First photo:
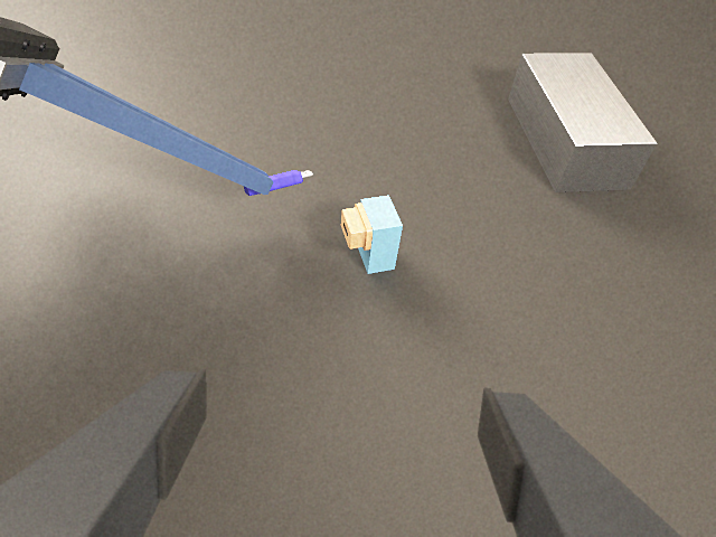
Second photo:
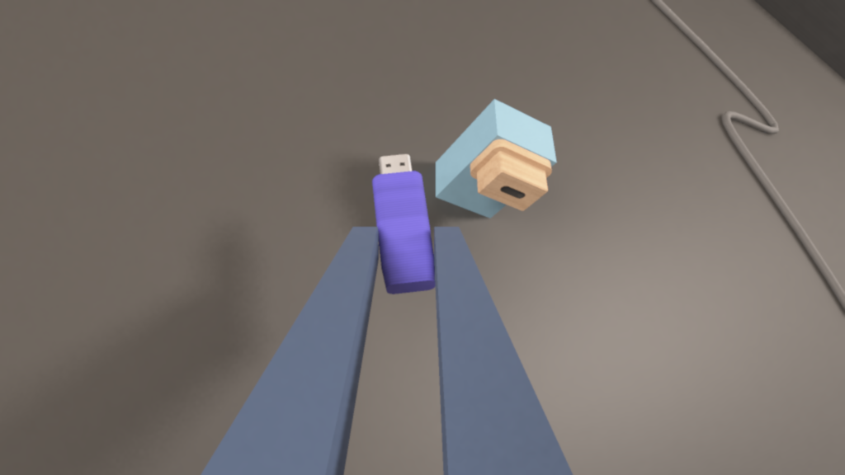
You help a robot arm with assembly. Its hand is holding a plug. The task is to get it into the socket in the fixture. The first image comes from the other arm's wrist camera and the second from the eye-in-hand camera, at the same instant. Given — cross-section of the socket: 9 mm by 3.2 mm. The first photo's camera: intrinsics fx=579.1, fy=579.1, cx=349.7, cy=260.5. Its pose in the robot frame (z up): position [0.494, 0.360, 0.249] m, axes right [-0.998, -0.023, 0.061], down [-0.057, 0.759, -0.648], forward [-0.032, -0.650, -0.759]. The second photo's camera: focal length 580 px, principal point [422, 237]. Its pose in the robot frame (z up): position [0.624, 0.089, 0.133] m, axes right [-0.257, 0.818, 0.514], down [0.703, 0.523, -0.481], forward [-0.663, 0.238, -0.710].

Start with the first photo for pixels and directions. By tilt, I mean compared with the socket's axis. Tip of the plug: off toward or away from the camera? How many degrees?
Away, 6°

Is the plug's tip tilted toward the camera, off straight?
No.

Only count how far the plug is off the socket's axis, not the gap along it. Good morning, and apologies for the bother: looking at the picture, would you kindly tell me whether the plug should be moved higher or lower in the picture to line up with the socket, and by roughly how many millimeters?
Lower, by 33 mm

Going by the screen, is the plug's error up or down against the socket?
The error is up on the screen.

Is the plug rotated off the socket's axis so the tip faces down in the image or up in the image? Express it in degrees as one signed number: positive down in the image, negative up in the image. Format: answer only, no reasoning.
-7

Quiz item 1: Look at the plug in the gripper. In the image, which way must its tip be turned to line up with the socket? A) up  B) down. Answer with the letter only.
B

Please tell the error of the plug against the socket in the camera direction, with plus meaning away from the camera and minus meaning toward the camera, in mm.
+28 mm

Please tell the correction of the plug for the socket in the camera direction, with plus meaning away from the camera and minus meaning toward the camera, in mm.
-28 mm

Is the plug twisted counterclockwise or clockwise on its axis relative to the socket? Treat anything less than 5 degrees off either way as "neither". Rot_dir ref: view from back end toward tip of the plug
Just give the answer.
Counterclockwise

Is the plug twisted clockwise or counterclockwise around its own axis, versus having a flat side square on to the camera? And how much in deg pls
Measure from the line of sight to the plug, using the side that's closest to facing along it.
Can't tell exactly from this view: probably between 18 degrees clockwise and 17 degrees counterclockwise. A closer look or another angle would help.
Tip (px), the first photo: [310, 173]
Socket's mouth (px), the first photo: [345, 229]
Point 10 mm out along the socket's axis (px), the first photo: [327, 232]
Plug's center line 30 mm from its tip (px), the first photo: [260, 186]
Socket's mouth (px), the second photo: [512, 192]
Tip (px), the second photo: [394, 157]
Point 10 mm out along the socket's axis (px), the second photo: [515, 218]
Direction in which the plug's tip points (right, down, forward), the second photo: [-0.13, -0.86, 0.49]
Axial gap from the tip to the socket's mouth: 9 mm
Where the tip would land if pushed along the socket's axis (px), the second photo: [395, 132]
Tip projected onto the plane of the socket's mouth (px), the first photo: [326, 171]

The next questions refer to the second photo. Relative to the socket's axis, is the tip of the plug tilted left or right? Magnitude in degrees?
Left, 8 degrees
